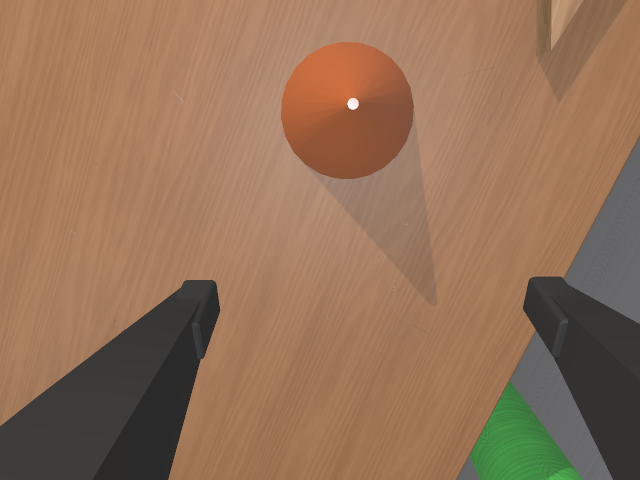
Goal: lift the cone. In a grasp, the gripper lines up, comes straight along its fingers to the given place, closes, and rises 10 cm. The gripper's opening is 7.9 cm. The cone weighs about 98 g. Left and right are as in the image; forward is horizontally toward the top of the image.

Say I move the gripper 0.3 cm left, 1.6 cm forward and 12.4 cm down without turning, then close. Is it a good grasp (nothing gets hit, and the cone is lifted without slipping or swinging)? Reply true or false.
false

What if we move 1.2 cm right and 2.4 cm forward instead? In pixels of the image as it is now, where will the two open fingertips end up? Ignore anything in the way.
(260, 203) and (581, 199)

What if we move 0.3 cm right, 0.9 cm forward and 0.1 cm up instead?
(228, 262) and (542, 259)
